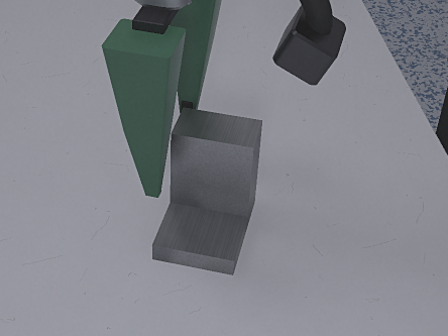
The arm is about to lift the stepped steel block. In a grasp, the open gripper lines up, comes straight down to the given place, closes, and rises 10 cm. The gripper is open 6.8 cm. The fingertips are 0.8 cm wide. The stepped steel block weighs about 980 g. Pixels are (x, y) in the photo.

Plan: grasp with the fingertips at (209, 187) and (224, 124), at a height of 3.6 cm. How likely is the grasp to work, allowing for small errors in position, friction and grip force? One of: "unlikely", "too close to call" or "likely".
likely
